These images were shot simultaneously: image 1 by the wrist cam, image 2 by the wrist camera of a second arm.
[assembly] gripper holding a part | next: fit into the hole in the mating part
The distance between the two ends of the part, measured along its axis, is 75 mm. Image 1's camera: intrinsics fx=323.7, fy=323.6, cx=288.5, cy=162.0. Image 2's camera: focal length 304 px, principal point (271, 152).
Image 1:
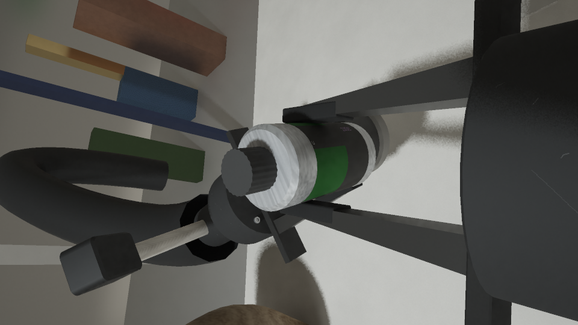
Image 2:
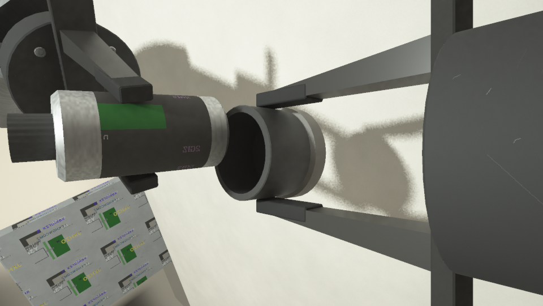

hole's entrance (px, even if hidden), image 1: (323, 148)
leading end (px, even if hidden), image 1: (347, 154)
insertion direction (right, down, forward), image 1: [0.68, -0.21, 0.70]
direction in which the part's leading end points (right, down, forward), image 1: [0.65, -0.10, 0.76]
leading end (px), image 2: (214, 131)
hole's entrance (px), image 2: (238, 152)
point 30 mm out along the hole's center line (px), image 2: (175, 152)
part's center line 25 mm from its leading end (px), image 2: (161, 133)
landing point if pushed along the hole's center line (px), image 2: (219, 132)
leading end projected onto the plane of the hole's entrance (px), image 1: (351, 153)

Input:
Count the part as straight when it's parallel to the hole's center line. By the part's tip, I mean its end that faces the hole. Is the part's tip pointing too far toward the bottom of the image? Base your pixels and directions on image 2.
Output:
No

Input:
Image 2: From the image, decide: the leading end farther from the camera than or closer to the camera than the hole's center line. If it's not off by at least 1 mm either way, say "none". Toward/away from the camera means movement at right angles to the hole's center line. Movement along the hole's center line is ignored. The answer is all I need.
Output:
farther

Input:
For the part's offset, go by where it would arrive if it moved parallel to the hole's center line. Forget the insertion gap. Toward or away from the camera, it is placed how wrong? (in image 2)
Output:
Too far away from the camera

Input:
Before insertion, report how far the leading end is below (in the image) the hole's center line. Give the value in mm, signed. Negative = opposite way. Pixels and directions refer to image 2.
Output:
-9.5

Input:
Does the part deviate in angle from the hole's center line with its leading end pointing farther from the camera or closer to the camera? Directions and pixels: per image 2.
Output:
closer

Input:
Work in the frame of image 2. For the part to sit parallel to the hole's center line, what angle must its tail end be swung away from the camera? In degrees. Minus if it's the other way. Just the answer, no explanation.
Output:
-5.8

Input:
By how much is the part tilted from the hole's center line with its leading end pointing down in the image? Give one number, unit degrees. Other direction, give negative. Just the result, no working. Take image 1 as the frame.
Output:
5.2
